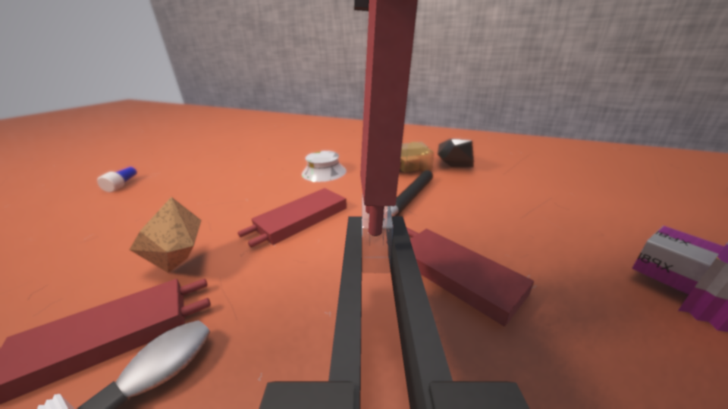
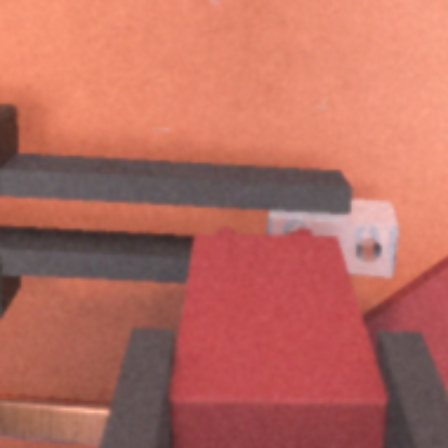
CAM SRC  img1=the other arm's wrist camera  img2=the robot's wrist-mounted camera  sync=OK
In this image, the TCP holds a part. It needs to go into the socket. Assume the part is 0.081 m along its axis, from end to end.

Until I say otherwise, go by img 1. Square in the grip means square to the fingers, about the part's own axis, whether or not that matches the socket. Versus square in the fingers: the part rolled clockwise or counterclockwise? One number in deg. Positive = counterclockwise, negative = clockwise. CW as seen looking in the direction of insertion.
0
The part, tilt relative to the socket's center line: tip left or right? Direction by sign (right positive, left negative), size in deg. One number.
-3
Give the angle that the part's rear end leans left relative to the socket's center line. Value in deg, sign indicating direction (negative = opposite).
-3
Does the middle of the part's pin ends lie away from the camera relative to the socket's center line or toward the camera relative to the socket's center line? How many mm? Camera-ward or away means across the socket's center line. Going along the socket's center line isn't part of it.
Toward, 14.6 mm
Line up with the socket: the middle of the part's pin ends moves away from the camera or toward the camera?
Away
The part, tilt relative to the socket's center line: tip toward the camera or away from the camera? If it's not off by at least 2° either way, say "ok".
Toward
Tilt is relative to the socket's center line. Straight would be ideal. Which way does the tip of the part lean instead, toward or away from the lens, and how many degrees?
Toward the lens, 6°
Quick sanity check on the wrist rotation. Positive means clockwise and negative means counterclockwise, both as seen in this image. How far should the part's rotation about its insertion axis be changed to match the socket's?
3°
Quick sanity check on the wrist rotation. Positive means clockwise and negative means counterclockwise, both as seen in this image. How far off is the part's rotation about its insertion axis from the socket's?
-3°
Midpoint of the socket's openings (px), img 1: (376, 207)
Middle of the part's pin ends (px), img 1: (373, 222)
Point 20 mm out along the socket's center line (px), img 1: (377, 162)
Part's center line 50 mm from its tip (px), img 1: (384, 73)
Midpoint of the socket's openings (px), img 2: (330, 247)
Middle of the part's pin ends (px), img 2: (264, 236)
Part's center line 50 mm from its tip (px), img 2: (270, 334)
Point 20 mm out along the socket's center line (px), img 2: (330, 274)
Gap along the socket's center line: 2.4 mm
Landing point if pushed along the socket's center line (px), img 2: (265, 233)
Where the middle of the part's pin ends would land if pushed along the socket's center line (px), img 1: (372, 227)
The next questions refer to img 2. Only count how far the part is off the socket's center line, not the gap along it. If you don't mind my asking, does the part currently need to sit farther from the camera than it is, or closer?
farther
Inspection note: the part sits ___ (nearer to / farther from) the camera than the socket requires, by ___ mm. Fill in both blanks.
Nearer to, 0.9 mm
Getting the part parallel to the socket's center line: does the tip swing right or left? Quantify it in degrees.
Right, 6°
